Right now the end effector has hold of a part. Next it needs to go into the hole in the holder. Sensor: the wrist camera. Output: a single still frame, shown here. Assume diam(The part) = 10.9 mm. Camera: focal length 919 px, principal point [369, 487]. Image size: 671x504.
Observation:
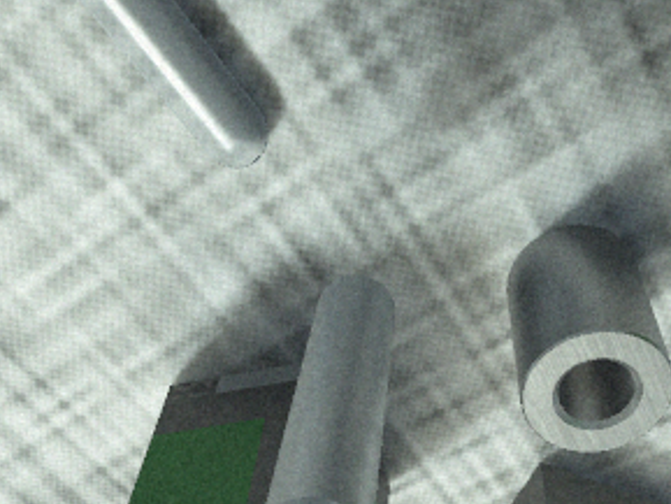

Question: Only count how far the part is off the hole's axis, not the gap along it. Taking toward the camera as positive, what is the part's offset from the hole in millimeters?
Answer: 20.1 mm
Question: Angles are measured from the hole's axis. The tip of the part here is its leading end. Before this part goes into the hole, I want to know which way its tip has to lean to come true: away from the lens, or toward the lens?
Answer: Toward the lens
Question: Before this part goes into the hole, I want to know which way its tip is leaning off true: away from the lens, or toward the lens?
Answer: Away from the lens
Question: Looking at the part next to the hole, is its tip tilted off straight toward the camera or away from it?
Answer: Its tip is tilted off away from the camera.
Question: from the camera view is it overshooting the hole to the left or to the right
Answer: to the left
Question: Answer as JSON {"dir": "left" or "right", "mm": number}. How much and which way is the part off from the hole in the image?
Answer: {"dir": "left", "mm": 33.5}
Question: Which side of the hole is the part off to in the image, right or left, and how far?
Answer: Left, 33.5 mm
